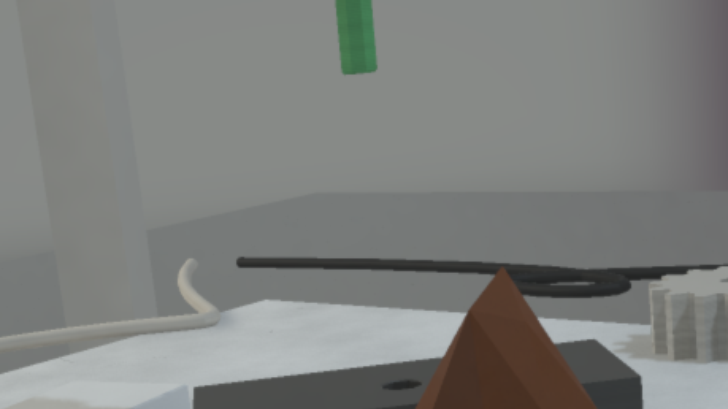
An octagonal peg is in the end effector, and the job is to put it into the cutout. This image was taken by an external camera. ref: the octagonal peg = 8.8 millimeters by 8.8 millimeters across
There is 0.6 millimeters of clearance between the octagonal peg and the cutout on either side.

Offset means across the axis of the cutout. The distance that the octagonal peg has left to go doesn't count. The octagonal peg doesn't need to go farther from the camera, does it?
No, it doesn't.
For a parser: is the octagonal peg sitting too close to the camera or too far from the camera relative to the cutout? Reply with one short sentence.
It is too far from the camera.
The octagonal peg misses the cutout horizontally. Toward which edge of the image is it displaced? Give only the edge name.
left
